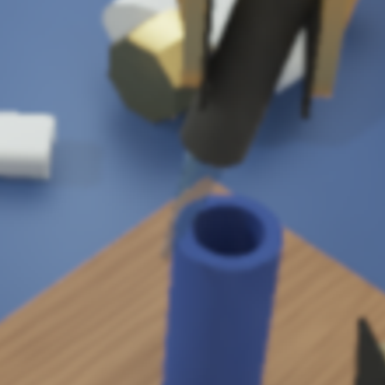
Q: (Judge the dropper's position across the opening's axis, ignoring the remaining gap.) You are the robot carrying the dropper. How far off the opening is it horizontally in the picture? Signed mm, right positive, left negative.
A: -10.9 mm
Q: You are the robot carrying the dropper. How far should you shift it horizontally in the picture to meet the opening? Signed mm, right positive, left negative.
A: +10.9 mm
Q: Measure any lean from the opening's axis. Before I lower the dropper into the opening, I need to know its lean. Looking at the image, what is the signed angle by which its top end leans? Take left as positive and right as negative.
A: -14°
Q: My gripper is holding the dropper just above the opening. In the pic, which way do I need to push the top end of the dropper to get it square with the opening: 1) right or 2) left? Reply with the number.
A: 2
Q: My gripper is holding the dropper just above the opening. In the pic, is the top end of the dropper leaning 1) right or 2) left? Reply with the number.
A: 1
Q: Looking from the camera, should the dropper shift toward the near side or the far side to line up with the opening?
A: Far side
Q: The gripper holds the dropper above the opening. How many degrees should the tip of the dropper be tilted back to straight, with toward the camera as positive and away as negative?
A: -5°
